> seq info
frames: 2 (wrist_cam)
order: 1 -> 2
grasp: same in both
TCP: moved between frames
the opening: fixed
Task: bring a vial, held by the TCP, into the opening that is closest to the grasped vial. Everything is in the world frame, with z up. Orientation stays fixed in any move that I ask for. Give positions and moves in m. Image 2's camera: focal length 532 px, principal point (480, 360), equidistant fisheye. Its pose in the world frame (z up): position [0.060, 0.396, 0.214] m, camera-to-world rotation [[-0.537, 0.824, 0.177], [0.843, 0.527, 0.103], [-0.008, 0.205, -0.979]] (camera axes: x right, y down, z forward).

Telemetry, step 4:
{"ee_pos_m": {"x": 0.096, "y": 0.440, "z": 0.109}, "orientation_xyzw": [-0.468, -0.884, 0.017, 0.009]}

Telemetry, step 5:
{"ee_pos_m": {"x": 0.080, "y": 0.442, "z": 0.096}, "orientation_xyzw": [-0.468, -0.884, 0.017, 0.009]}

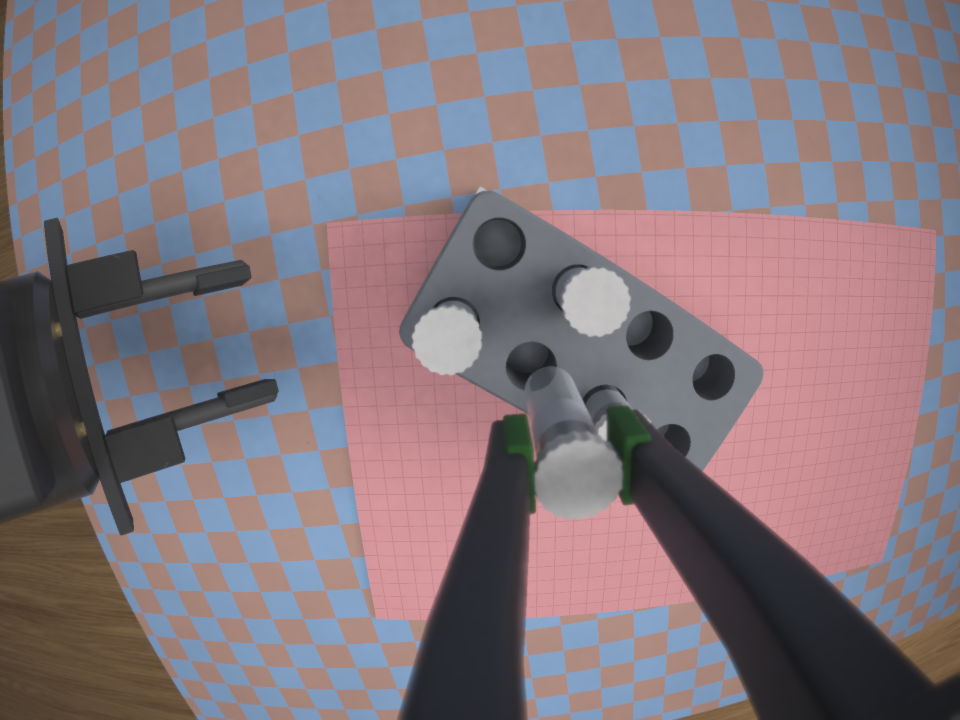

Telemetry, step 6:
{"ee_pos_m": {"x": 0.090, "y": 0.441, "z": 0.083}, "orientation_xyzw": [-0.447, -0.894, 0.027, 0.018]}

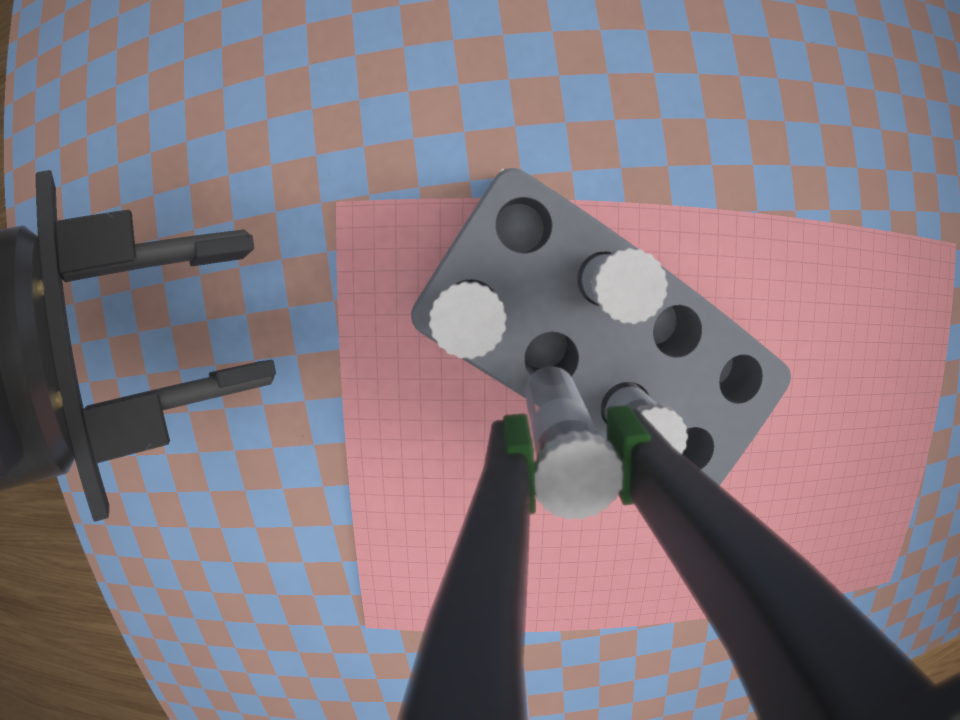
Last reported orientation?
[-0.447, -0.894, 0.027, 0.018]
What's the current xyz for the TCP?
{"x": 0.090, "y": 0.441, "z": 0.083}
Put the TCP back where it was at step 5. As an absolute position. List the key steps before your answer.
Now at {"x": 0.090, "y": 0.441, "z": 0.083}
Move by {"x": -0.010, "y": 0.001, "z": 0.013}
x: 0.090 - 0.010 = 0.080
y: 0.441 + 0.001 = 0.442
z: 0.083 + 0.013 = 0.096
So: {"x": 0.080, "y": 0.442, "z": 0.096}
